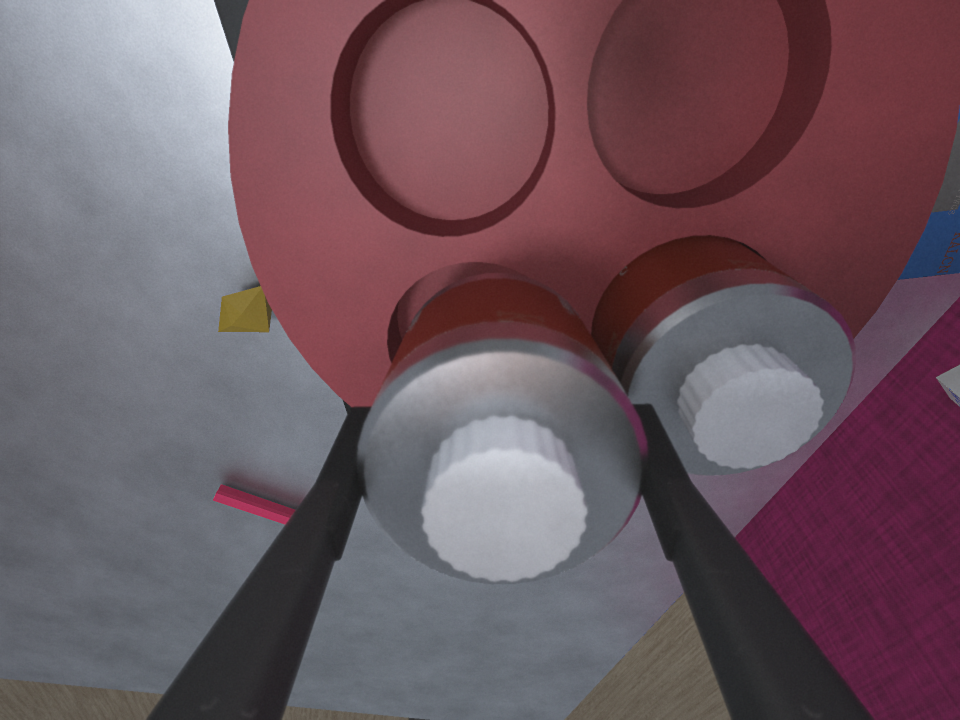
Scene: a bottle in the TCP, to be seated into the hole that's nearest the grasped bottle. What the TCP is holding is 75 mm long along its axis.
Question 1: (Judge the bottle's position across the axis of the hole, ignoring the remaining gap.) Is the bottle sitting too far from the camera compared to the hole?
No
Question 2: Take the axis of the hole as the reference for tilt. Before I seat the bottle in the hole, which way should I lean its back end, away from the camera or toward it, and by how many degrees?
Away from the camera, by 8 degrees.
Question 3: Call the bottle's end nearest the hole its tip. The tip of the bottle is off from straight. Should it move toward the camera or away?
toward
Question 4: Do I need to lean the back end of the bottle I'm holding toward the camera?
No.
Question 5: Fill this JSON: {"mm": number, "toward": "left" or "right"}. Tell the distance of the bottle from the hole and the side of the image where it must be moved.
{"mm": 7.0, "toward": "left"}
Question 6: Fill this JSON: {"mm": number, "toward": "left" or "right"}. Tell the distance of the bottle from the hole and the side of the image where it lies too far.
{"mm": 7.0, "toward": "right"}
